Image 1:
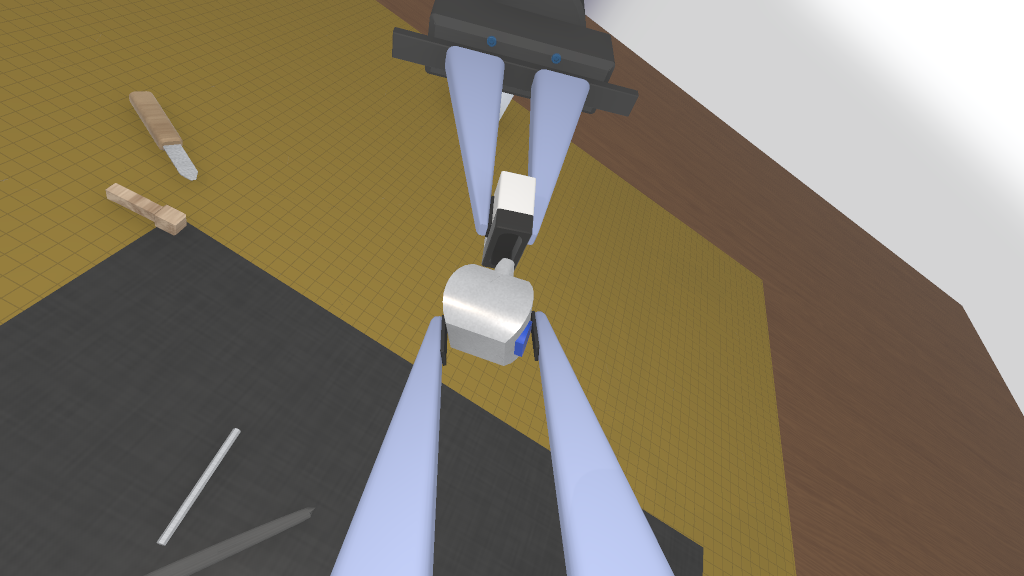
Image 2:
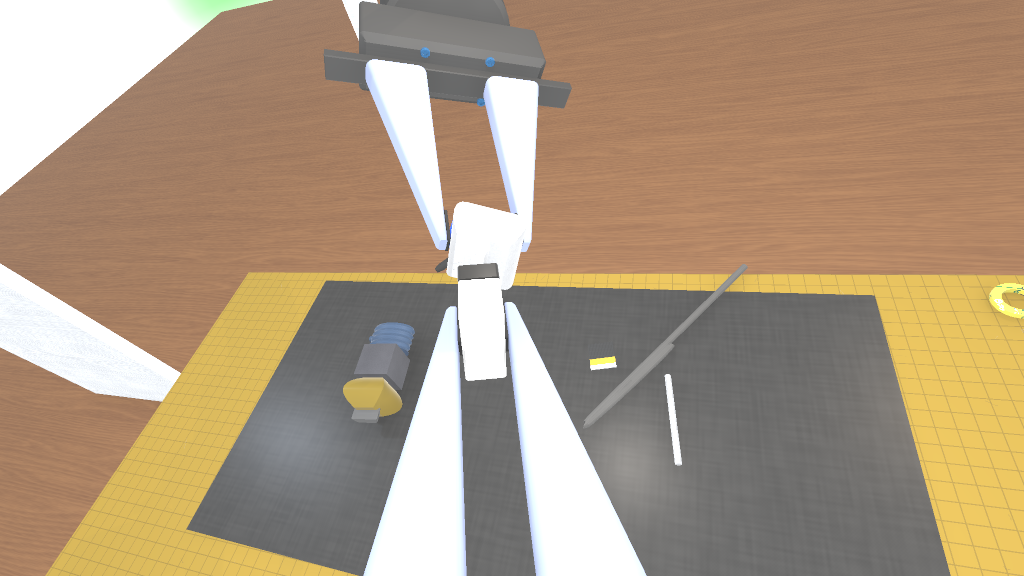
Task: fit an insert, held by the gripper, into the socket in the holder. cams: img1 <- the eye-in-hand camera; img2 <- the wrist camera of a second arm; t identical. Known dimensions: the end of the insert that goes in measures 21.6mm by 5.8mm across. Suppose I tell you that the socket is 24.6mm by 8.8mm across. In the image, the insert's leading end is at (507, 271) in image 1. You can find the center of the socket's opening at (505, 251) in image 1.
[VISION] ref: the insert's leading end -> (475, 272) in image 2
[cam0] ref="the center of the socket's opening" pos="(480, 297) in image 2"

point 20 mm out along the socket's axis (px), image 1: (500, 298)
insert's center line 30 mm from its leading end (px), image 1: (476, 343)
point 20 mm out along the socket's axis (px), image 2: (477, 264)
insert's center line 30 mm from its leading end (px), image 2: (491, 232)
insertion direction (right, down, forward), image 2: [0.10, 0.61, -0.78]
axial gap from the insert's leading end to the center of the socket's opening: 10.6 mm
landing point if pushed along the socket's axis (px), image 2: (476, 290)
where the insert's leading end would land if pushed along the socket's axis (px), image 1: (509, 247)
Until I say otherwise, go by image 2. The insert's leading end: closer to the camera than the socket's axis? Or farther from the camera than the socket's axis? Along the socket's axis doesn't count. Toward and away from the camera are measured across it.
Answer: closer
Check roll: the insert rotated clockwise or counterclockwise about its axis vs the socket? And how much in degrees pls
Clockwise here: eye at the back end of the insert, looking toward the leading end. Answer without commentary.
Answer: counterclockwise, 12 degrees
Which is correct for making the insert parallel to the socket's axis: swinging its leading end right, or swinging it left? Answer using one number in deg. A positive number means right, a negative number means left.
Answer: 15
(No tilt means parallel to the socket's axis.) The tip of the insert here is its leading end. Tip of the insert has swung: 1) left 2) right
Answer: 1
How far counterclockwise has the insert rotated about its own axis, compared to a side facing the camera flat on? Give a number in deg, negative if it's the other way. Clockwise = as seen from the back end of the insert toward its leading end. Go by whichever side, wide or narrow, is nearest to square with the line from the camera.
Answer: -9
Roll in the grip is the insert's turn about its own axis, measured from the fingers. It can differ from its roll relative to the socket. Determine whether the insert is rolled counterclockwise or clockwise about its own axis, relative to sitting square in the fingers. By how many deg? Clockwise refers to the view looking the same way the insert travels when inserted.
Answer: clockwise, 1 degree
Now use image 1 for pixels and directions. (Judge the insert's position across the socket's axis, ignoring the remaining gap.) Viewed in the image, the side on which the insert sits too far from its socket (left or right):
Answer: Right
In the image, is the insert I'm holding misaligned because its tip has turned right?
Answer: Yes
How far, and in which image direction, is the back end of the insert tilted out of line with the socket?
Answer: 15° to the left
